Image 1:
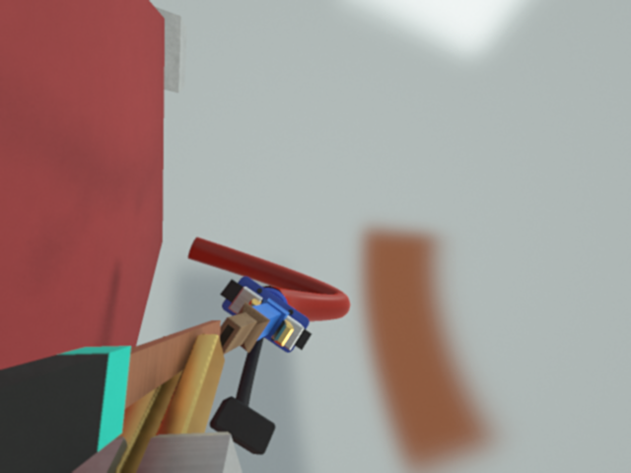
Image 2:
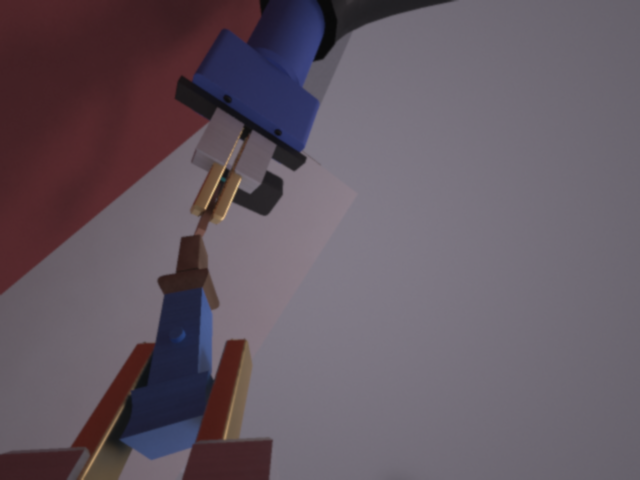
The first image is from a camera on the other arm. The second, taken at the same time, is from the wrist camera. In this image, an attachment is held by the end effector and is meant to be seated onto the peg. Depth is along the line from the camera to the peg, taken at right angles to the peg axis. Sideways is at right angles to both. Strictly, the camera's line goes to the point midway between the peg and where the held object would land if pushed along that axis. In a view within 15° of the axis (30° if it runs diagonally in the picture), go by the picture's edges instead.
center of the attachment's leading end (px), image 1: [224, 336]
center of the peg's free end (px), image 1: [215, 332]
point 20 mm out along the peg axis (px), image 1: [229, 325]
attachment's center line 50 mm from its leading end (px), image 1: [260, 321]
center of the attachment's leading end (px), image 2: [195, 247]
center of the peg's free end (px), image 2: [198, 236]
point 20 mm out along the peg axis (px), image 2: [189, 261]
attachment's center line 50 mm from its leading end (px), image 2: [186, 345]
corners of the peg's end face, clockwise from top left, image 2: [198, 227], [205, 231], [198, 244], [190, 241]
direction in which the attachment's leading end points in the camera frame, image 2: [-0.28, -0.62, 0.73]
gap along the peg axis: 13.7 mm
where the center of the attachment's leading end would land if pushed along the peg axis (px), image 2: [200, 231]
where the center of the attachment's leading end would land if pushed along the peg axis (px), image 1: [214, 342]
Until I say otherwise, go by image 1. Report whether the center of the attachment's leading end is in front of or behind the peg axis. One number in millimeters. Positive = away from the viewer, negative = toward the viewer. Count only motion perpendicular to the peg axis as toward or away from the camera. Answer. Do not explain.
1.8
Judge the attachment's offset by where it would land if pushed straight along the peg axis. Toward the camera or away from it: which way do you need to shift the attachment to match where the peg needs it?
Toward
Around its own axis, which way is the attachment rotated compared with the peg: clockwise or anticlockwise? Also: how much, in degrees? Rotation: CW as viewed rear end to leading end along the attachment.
anticlockwise, 35°
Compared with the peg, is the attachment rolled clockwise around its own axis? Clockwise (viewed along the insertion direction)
no
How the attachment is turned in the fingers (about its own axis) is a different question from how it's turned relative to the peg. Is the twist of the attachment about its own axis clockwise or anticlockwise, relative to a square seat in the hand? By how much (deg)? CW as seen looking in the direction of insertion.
clockwise, 1°
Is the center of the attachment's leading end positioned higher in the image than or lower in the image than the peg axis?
lower
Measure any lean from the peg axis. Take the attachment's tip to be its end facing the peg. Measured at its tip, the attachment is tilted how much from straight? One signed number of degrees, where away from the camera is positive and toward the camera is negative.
+8°
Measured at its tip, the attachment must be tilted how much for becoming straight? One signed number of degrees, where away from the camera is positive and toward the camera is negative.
-8°
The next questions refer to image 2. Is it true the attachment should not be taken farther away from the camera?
No
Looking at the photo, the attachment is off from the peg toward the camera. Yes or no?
Yes
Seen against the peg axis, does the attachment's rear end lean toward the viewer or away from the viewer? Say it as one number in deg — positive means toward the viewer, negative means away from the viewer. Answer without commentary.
-1
